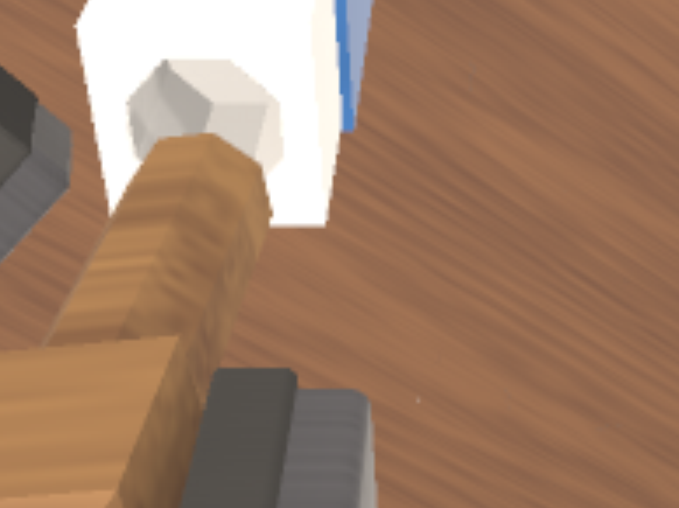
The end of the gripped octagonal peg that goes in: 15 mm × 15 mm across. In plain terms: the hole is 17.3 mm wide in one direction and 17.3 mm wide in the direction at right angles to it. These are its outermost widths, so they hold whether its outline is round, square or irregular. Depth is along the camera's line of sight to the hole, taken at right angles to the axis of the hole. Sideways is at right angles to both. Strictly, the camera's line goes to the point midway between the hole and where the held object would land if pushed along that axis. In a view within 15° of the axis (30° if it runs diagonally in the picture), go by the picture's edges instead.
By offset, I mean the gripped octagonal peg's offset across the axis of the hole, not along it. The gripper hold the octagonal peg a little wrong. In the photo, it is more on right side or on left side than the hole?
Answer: Right side

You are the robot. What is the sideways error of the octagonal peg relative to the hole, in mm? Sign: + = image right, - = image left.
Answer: +2 mm

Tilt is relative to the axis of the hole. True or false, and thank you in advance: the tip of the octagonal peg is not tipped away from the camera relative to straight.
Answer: False

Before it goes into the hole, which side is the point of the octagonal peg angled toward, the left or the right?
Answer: It's angled toward the right.

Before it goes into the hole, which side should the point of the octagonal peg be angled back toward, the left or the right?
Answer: It should be angled back toward the left.

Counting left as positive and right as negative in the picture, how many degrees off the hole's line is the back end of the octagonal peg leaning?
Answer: 4°

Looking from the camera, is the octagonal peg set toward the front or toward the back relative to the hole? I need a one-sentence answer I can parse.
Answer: It is set toward the back.

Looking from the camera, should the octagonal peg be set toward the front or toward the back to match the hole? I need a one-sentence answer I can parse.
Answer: It should be set toward the front.

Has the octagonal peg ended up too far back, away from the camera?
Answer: Yes
